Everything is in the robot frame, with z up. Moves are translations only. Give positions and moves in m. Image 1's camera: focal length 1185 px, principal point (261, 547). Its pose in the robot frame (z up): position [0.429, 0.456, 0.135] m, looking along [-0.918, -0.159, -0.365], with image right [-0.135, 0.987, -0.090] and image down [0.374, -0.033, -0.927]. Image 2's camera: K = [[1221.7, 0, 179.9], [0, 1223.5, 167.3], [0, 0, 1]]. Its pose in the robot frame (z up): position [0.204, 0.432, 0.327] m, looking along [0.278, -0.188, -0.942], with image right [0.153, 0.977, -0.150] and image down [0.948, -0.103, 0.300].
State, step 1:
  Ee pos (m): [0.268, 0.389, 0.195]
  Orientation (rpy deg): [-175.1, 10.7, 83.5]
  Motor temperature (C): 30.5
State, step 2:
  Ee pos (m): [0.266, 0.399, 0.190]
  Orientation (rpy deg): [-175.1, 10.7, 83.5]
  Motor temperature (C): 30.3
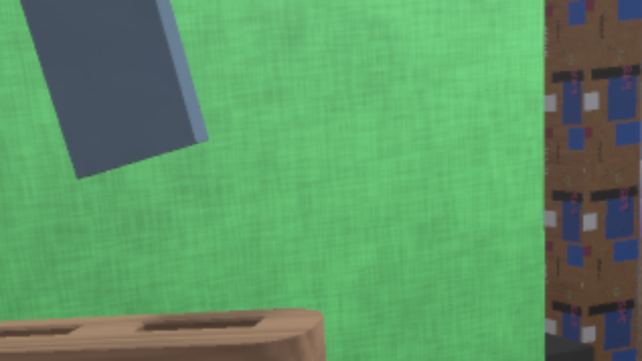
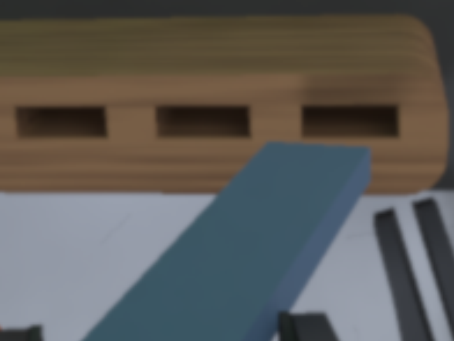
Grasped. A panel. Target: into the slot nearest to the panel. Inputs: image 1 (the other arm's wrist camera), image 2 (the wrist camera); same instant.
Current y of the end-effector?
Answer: 0.399 m

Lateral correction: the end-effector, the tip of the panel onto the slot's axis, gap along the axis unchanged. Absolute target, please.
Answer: [0.266, 0.404, 0.190]

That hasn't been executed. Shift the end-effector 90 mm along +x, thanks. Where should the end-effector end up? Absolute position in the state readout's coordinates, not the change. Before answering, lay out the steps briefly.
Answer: Now at [0.266, 0.399, 0.190]
Move by [0.090, 0.000, 0.000]
x: 0.266 + 0.090 = 0.356
y: 0.399 + 0.000 = 0.399
z: 0.190 + 0.000 = 0.190
Answer: [0.356, 0.399, 0.190]

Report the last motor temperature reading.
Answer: 30.3 C
